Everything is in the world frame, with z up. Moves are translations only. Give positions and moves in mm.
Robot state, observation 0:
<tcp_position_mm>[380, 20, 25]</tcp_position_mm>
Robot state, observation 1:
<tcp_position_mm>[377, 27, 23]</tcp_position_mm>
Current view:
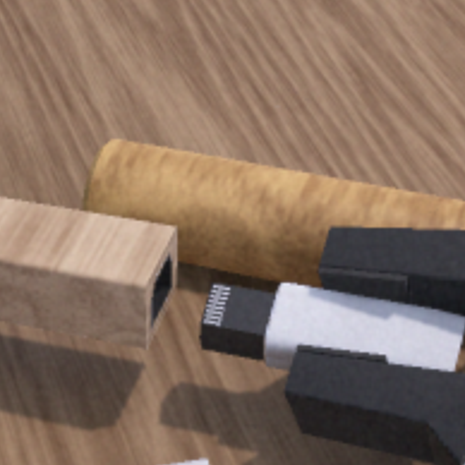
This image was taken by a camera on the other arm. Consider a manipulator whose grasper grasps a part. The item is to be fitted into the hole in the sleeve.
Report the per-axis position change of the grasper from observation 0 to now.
[-3, 7, -2]
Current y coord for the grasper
27
